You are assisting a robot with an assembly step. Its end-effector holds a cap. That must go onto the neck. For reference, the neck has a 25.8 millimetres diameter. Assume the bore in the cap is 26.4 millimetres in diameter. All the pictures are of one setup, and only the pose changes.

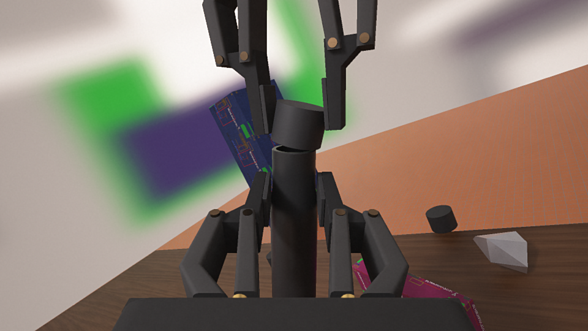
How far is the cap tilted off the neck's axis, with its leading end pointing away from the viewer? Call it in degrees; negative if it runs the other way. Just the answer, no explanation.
4
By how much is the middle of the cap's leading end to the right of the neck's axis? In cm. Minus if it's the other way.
0.11
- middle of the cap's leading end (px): x=295, y=142

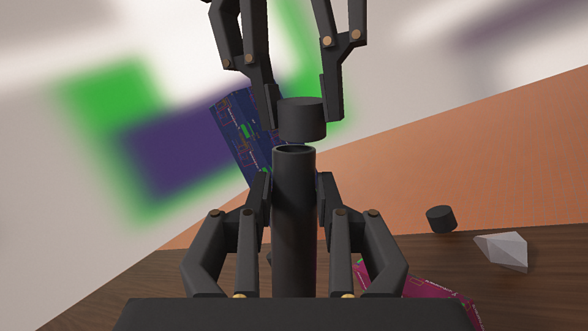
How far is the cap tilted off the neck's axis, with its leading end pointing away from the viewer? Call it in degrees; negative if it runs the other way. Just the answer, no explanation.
7
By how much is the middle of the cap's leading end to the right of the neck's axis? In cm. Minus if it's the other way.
0.52
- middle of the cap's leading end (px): x=302, y=135

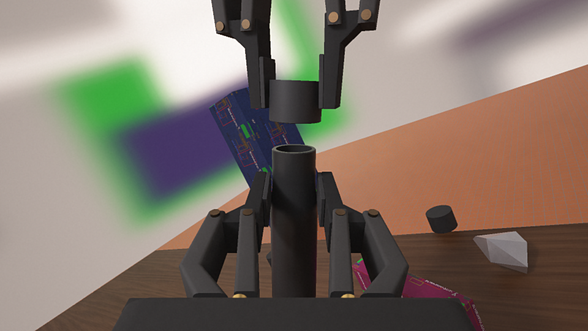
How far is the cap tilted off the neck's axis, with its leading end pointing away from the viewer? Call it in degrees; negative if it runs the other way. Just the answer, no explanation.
0
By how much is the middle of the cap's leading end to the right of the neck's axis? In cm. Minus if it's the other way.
0.07
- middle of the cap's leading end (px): x=295, y=120

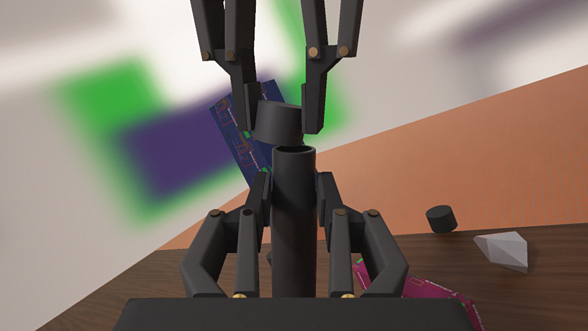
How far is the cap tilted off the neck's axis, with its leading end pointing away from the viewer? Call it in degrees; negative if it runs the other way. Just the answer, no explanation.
1
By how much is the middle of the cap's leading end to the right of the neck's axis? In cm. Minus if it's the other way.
-0.94
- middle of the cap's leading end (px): x=278, y=140

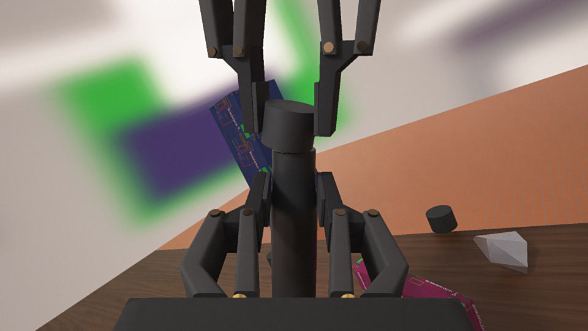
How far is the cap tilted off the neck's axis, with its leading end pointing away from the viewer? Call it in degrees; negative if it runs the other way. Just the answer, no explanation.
8
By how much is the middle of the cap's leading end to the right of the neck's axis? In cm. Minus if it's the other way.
-0.40
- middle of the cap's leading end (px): x=287, y=143

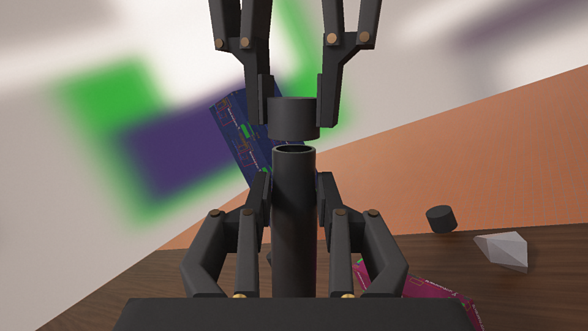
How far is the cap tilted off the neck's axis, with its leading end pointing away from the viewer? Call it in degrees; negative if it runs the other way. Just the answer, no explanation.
0
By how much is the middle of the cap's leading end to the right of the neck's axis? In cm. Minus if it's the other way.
0.00
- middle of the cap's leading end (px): x=294, y=136

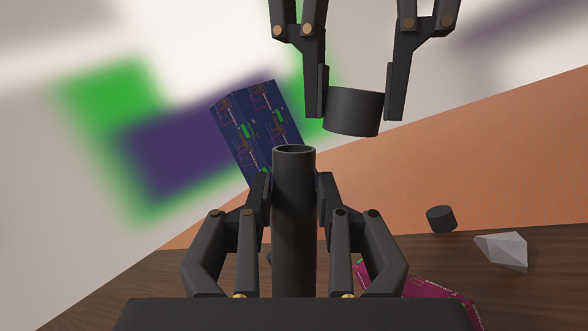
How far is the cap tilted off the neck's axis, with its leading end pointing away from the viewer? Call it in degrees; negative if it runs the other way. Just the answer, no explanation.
1
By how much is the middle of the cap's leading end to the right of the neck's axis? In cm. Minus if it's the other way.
3.08
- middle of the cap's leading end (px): x=349, y=131

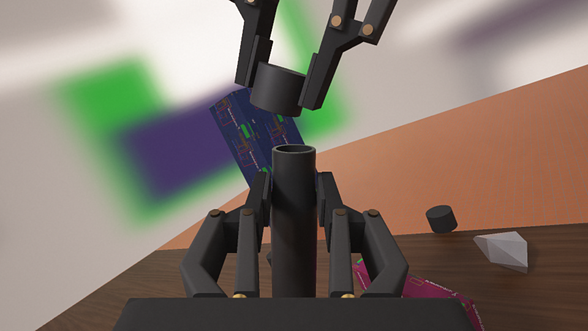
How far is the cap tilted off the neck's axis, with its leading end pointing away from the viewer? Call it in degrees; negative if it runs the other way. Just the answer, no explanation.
6
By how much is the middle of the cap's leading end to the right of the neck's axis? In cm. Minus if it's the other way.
-1.07
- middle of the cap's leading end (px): x=275, y=108
